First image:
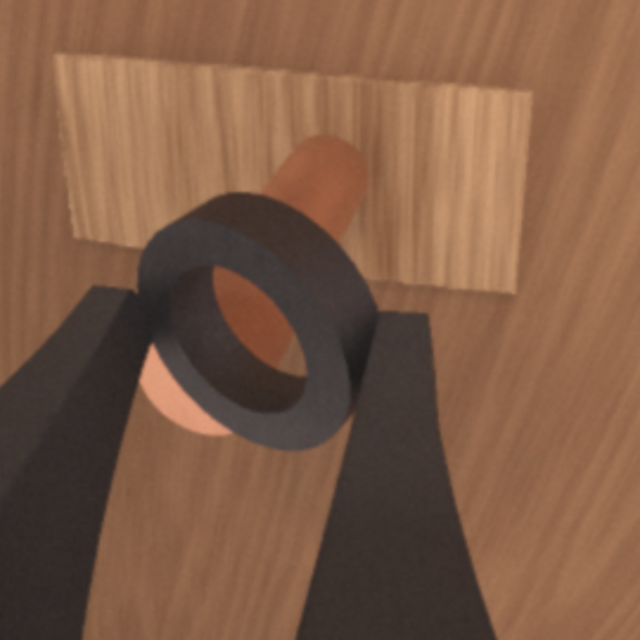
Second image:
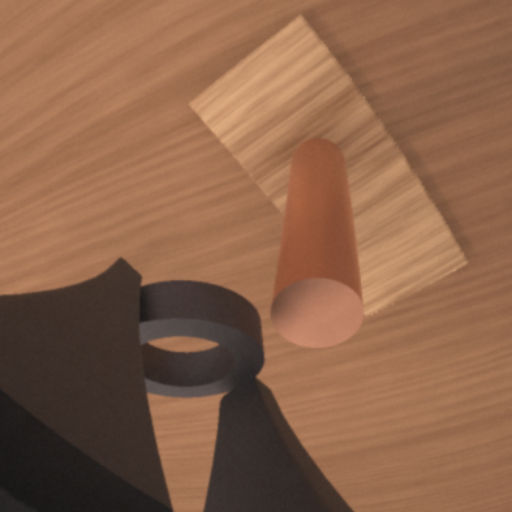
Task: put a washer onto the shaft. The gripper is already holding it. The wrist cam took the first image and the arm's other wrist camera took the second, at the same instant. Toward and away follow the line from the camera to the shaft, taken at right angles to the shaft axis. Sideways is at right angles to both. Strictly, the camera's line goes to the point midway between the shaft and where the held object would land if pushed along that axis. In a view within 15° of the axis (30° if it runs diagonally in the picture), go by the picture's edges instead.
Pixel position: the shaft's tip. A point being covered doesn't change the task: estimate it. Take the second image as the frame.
(317, 315)
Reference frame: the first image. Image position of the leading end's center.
(276, 307)
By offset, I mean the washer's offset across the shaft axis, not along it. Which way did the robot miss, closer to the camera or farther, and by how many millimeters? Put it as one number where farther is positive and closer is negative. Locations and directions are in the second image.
+2.8 mm
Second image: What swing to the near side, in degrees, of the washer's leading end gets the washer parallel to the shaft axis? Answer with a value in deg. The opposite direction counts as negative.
-12
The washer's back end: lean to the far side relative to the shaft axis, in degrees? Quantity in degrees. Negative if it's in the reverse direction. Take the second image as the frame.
+12
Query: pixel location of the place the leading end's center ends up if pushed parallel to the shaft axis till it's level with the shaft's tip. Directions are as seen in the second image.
(192, 304)
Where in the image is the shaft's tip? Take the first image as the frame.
(195, 384)
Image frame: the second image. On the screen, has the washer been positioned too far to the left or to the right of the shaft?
It has been positioned too far to the left.
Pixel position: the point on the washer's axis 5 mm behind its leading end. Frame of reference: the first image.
(244, 334)
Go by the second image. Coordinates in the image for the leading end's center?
(183, 327)
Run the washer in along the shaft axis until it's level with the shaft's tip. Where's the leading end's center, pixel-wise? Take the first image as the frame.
(292, 279)
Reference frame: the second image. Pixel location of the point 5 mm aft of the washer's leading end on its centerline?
(183, 355)
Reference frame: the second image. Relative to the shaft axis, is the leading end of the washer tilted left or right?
left
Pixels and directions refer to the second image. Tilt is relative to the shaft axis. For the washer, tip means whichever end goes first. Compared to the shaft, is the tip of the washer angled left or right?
Left.
